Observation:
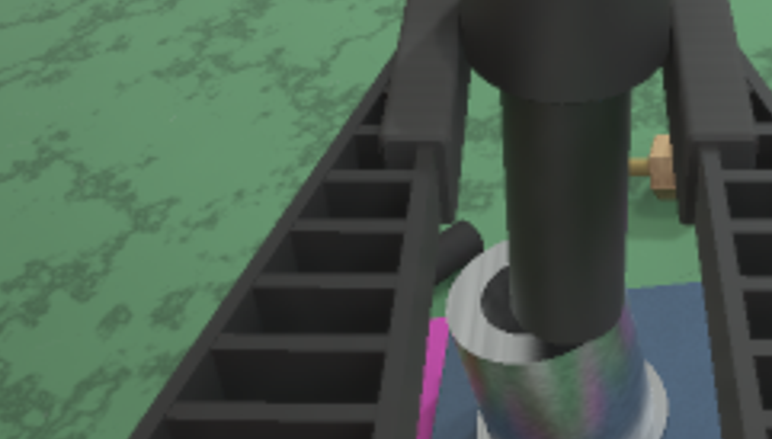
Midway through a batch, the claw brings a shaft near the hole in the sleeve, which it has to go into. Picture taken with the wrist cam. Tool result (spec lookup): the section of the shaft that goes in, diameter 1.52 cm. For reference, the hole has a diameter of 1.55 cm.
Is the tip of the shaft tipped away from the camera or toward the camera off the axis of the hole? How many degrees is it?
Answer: Away, 6°
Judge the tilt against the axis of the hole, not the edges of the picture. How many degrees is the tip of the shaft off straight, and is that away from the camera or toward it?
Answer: 6°, away from the camera
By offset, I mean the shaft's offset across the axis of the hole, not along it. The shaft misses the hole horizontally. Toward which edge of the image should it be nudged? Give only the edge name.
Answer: left
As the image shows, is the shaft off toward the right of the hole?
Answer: Yes
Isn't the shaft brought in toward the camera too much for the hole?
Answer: Yes
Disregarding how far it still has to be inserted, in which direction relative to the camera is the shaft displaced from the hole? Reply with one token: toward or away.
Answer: toward
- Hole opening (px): [533, 293]
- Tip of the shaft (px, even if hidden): [567, 309]
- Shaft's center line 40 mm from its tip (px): [565, 75]
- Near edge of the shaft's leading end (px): [576, 342]
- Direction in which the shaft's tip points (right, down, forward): [0.05, 0.79, 0.61]
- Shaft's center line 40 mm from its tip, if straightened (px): [497, 68]
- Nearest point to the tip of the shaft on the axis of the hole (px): [531, 286]
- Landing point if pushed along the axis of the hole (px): [569, 316]
